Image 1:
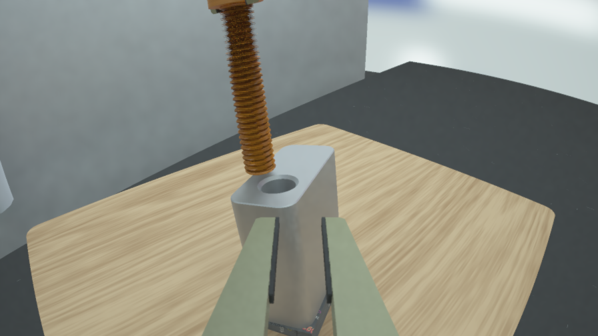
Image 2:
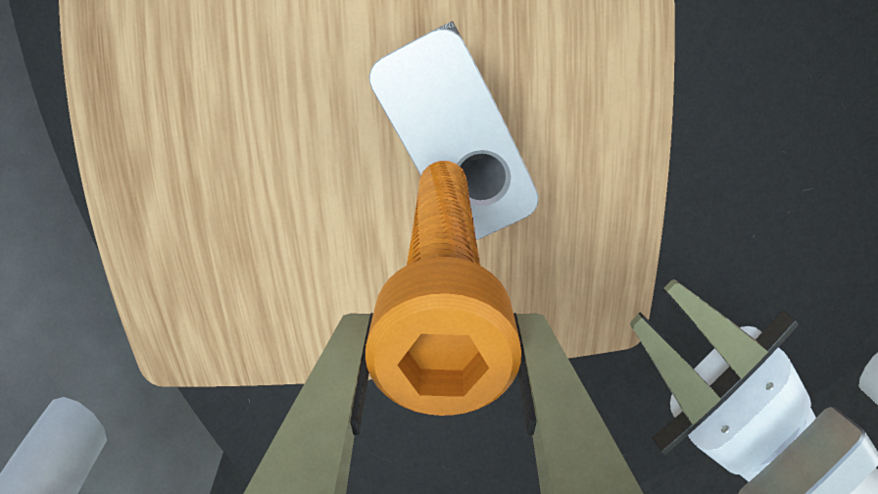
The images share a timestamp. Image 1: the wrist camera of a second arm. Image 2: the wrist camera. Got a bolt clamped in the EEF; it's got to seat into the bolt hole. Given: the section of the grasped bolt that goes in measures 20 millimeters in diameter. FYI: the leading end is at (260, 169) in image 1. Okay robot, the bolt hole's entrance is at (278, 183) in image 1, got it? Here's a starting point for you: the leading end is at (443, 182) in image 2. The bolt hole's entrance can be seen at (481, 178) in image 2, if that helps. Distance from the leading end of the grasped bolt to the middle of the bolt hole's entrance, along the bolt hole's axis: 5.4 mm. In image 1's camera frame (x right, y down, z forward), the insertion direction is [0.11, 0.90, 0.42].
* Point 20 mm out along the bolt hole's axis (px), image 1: (273, 152)
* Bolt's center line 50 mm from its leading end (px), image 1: (248, 90)
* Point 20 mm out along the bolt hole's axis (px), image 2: (485, 193)
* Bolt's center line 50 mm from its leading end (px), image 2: (443, 229)
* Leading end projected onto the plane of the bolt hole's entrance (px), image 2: (443, 178)
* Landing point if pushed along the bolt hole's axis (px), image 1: (261, 176)

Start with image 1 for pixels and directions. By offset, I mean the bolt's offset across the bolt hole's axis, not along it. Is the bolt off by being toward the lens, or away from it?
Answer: Away from the lens, 14 mm.

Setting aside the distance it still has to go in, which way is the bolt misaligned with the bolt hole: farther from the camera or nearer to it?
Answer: Farther
